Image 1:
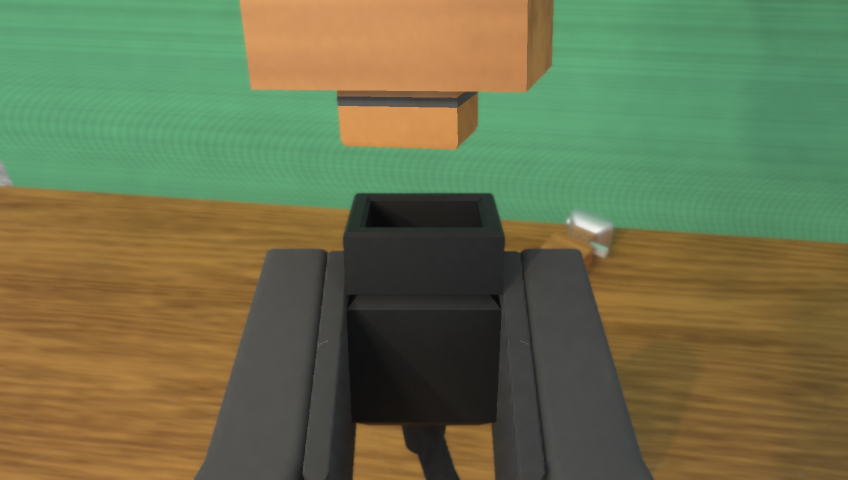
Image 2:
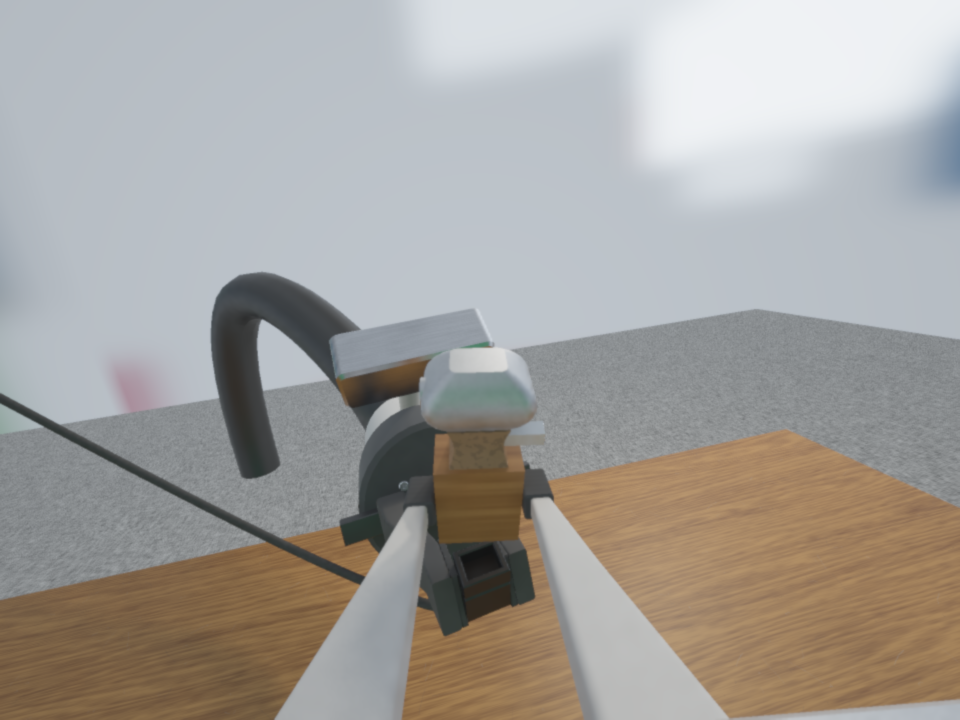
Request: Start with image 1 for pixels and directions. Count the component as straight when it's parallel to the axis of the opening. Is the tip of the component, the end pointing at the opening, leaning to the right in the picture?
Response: Yes
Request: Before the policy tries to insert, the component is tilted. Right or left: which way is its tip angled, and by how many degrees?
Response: Right, 2 degrees
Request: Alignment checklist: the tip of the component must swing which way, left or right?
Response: left
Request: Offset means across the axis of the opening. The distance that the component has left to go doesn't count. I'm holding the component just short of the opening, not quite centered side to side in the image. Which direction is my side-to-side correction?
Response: Rightward.
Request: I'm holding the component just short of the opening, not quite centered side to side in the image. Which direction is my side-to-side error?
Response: Leftward.
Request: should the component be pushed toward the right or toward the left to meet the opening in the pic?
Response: toward the right
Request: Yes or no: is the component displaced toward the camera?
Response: Yes
